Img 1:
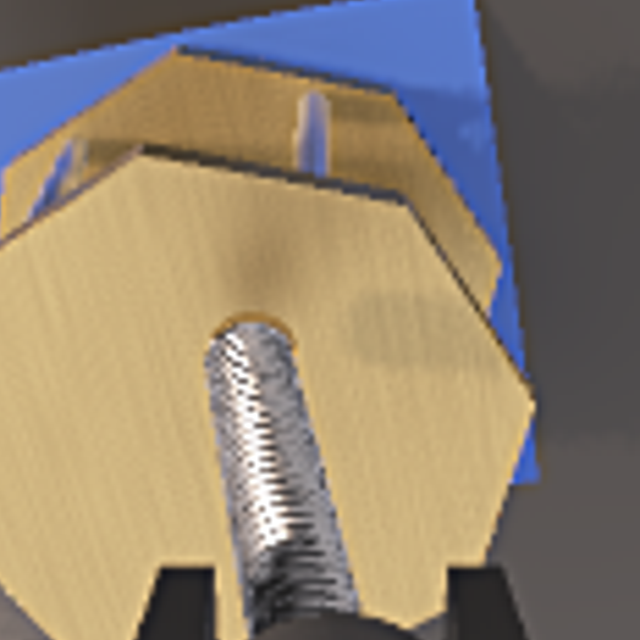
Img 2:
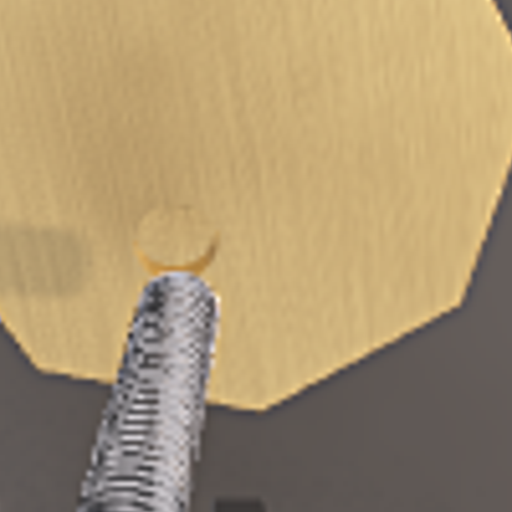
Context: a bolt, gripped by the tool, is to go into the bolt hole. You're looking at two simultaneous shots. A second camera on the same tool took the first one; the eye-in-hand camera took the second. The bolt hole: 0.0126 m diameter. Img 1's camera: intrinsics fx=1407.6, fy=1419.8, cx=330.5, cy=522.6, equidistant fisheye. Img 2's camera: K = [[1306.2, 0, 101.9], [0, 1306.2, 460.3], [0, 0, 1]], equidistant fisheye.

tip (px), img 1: [248, 359]
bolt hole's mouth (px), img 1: [253, 351]
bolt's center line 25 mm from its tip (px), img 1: [269, 459]
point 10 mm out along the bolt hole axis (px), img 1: [249, 386]
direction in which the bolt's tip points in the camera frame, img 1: [-0.15, -0.56, 0.81]
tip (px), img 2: [179, 306]
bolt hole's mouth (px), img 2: [176, 242]
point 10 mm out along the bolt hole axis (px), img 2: [180, 270]
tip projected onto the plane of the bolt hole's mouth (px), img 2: [175, 273]
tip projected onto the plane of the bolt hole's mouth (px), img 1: [252, 319]
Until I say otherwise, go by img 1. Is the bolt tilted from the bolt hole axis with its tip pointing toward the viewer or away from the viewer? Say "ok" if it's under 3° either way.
ok
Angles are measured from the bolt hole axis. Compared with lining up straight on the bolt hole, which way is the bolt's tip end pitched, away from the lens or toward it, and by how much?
Away from the lens, 1.5°
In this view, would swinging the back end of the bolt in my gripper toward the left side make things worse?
No
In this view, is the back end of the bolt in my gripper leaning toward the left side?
No
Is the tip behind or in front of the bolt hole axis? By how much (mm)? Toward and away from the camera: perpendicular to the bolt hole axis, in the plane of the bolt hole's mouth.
in front, 5 mm
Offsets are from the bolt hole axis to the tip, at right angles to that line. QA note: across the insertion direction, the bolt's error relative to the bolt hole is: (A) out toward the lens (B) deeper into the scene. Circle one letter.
A
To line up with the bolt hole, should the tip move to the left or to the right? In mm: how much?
right, 1 mm
